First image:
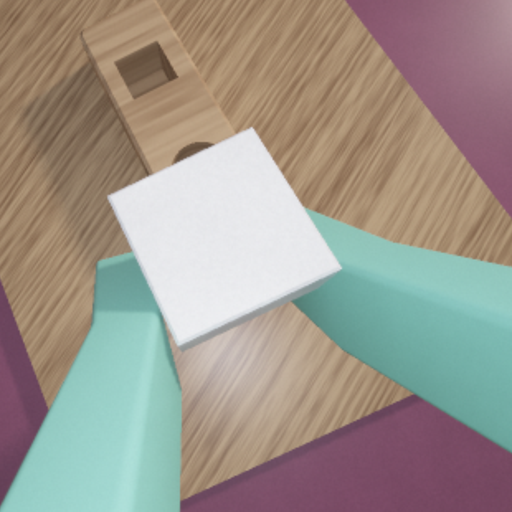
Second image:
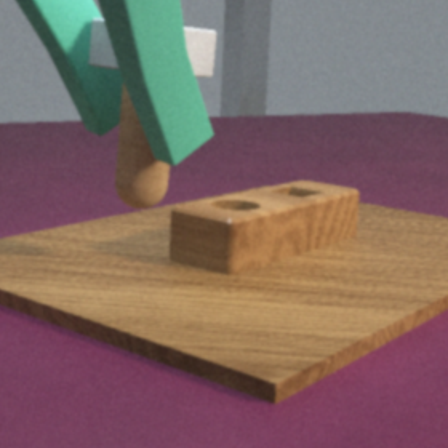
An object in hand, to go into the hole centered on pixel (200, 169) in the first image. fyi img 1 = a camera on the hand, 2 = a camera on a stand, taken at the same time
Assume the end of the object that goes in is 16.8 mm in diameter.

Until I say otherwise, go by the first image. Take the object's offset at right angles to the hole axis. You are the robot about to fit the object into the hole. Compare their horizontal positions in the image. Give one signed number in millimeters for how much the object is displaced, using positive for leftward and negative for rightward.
-1.6 mm
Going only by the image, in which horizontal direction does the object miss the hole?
Rightward
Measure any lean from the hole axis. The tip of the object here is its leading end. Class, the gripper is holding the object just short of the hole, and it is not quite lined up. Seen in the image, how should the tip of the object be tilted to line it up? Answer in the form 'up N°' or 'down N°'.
up 3.3°
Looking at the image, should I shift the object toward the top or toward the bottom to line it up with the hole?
Shift it toward the top of the image.
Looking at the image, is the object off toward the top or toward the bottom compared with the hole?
It's off toward the bottom of the image.
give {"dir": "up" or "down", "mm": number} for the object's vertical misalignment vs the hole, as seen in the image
{"dir": "down", "mm": 35.9}
